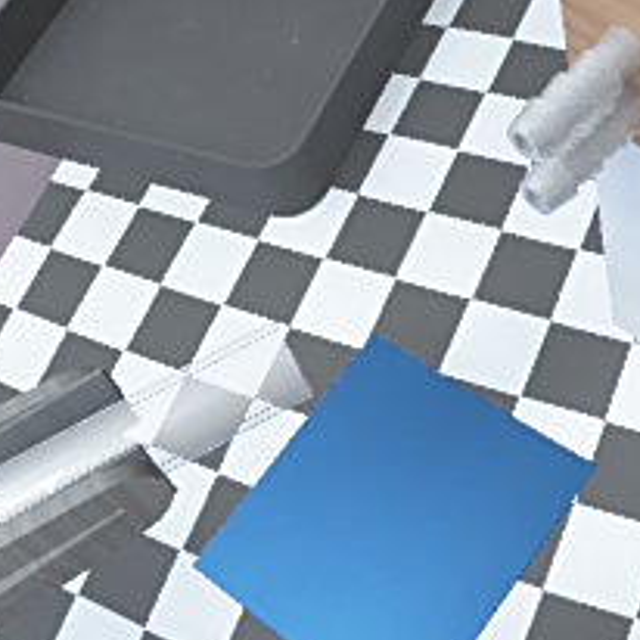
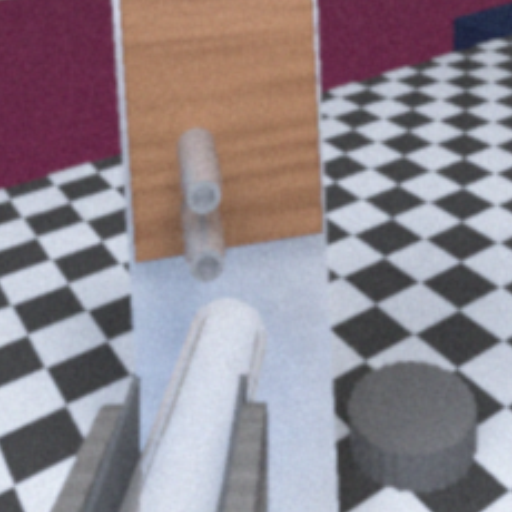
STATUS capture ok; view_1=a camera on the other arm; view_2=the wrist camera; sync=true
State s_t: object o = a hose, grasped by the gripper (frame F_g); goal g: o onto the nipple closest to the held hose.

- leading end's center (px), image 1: (293, 357)
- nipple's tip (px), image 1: (522, 144)
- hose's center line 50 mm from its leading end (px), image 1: (25, 500)
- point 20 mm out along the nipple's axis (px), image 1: (442, 219)
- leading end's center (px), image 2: (228, 336)
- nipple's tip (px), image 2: (203, 197)
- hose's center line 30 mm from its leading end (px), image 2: (191, 461)
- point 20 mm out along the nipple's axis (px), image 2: (210, 241)
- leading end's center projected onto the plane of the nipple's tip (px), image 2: (205, 190)
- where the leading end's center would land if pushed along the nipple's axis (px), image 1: (523, 141)
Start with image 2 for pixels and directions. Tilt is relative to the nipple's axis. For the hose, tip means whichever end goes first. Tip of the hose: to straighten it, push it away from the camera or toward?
Toward
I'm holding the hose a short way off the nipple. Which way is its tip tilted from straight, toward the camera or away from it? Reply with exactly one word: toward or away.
away
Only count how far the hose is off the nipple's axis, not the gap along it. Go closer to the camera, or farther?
Farther.
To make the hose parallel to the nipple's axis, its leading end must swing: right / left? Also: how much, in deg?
left, 15°
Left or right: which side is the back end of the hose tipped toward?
Left
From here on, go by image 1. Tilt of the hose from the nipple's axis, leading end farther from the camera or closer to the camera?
closer
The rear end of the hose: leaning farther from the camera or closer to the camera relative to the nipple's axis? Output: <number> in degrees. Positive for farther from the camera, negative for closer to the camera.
+4
